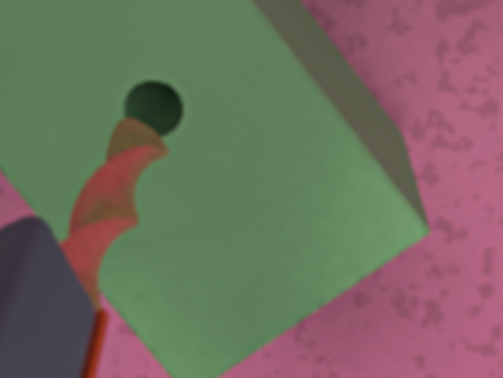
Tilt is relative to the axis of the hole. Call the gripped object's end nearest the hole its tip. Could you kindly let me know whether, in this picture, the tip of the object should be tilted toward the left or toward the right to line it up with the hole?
The tip should be tilted toward the left.

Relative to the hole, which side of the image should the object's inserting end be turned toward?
Left

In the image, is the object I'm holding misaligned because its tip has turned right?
Yes

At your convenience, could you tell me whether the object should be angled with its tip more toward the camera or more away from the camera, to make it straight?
Away

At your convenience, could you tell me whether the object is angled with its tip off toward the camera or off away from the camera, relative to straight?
Toward

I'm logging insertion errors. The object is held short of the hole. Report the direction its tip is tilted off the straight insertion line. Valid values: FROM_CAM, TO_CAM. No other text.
TO_CAM
